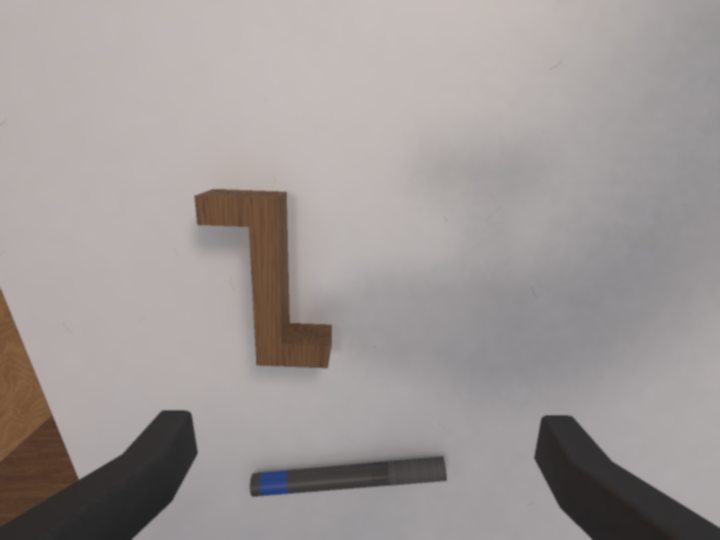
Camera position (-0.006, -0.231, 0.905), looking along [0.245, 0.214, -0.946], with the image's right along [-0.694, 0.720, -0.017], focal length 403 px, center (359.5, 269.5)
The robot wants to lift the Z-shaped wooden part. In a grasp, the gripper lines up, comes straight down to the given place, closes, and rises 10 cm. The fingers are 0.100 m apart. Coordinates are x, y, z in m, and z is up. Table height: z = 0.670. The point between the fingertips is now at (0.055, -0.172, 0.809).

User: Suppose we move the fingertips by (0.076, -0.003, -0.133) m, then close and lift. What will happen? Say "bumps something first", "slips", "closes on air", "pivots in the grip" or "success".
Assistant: slips

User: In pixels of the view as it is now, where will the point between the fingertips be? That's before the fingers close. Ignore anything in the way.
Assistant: (280, 354)

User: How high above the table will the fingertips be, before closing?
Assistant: 0.006 m

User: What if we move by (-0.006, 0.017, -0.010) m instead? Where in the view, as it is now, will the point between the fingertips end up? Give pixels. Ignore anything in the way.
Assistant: (417, 432)

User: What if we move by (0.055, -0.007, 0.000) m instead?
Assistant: (230, 522)

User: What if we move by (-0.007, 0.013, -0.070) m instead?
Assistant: (395, 334)

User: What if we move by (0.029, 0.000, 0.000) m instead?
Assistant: (299, 490)

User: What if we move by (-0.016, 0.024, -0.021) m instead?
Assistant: (447, 407)

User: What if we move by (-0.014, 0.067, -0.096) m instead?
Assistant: (470, 365)

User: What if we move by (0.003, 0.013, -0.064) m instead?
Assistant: (381, 355)

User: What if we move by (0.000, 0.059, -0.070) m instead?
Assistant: (451, 402)
